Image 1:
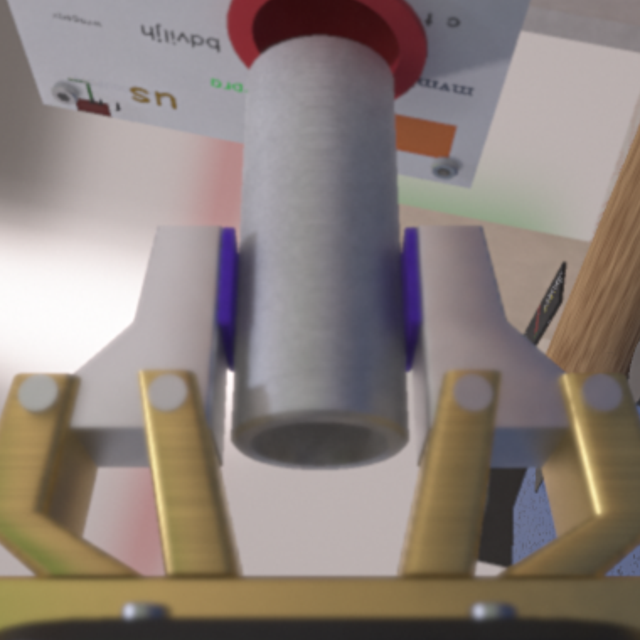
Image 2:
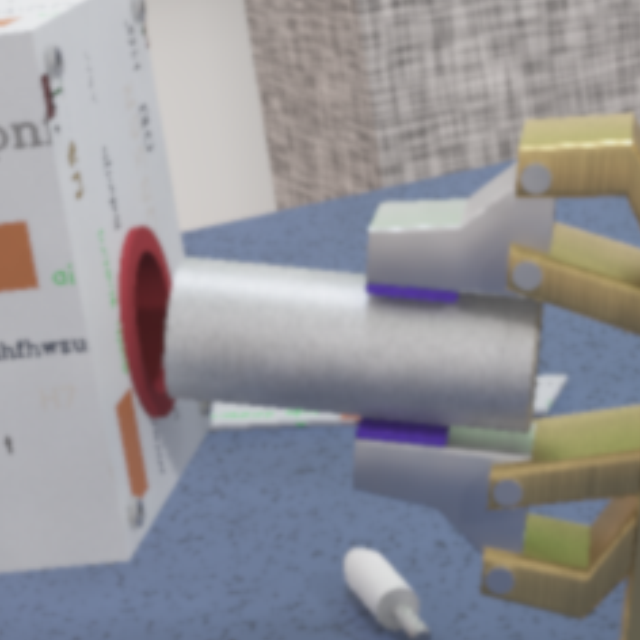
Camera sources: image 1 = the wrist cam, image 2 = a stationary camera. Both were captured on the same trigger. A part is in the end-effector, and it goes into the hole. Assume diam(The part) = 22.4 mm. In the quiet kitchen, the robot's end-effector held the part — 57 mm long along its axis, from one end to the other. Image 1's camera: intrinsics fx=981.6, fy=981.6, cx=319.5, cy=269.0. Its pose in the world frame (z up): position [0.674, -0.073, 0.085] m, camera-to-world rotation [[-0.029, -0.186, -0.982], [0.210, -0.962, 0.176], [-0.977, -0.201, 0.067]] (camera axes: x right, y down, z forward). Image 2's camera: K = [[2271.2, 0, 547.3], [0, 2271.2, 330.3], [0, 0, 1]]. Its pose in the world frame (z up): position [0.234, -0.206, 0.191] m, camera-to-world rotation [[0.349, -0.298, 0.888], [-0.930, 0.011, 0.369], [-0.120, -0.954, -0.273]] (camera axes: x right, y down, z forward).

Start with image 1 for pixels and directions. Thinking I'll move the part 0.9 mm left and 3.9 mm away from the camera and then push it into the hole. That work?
Not yet. That move goes the wrong way. Tilt the part's rear end 12° left and 2° away from the camera, pivoting on its tip. Move the part 0.9 mm left and 3.9 mm towards the camera. Then guide it straight in.
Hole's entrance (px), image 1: (325, 44)
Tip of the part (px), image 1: (320, 86)
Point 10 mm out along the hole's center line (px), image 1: (311, 96)
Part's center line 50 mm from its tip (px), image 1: (320, 394)
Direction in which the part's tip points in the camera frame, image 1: [0.00, -0.88, 0.48]
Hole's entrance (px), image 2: (154, 321)
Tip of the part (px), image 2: (179, 327)
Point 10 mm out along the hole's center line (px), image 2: (216, 315)
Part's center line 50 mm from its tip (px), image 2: (494, 358)
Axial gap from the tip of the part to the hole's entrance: 4.8 mm
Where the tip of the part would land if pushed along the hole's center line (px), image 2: (149, 330)
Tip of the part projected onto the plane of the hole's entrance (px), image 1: (326, 62)
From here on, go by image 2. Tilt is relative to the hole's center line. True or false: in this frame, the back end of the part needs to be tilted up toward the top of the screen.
True
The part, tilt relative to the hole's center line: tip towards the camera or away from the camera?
Towards
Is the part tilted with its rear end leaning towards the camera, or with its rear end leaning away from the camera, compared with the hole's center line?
Away
